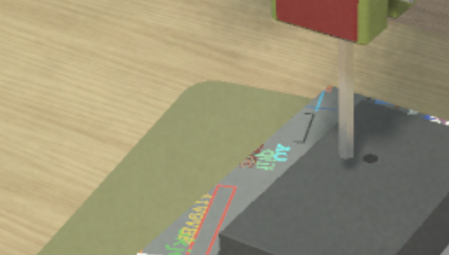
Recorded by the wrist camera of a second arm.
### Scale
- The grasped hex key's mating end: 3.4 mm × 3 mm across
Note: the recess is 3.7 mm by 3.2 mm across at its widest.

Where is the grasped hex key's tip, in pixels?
[346, 155]
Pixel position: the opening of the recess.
[370, 158]
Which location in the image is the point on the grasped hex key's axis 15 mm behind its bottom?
[346, 94]
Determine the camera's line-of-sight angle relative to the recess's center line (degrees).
54.9
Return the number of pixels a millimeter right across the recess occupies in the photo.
4.7
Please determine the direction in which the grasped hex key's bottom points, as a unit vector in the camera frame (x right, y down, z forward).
[-0.01, 0.82, 0.57]
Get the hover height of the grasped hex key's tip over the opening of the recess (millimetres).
4.9
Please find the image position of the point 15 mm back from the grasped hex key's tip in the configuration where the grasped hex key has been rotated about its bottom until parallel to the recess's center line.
[346, 94]
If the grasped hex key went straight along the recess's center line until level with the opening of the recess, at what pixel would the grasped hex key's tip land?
[346, 174]
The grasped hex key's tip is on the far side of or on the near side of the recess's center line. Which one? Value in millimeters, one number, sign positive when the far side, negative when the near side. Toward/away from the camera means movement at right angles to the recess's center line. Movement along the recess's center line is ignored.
-5.9
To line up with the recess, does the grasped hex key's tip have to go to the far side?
Yes
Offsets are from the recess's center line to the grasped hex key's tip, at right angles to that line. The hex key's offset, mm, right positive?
-5.0 mm
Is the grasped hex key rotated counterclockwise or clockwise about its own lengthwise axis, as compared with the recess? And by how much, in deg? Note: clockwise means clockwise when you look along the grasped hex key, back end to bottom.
Hard to tell from this view: somewhere between 36.0° clockwise and 8.0° counterclockwise. I'd look again from closer, or from another side.
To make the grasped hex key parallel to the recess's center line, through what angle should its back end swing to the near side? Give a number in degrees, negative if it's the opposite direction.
0.0
